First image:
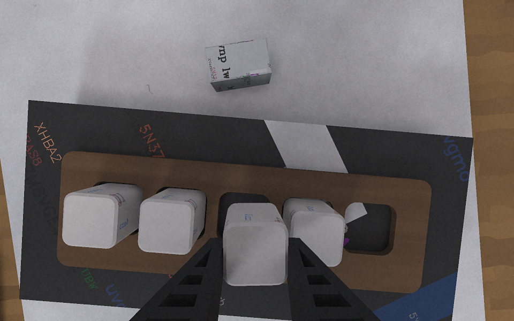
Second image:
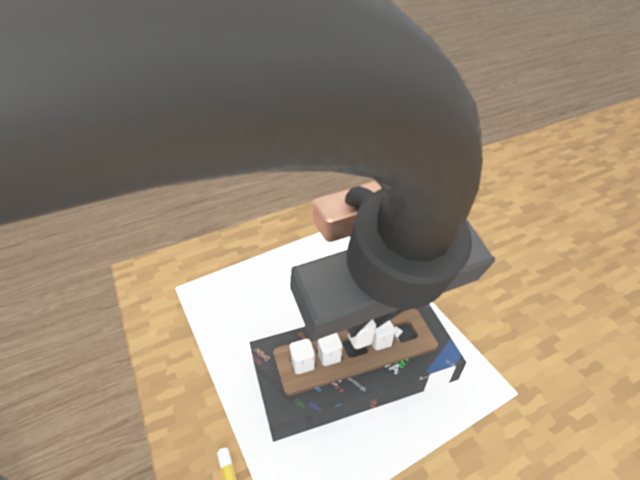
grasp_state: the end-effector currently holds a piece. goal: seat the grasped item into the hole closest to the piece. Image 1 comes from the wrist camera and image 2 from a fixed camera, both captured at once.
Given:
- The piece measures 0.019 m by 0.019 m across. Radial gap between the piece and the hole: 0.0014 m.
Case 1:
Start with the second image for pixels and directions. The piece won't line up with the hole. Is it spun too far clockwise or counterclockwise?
It's spun 5° too far counterclockwise.
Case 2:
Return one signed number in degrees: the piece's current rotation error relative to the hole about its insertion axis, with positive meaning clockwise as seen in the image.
-5
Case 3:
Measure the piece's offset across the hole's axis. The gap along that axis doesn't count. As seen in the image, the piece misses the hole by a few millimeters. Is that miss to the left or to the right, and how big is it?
To the right, 3.4 mm
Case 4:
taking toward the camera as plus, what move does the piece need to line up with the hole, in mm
+1.6 mm
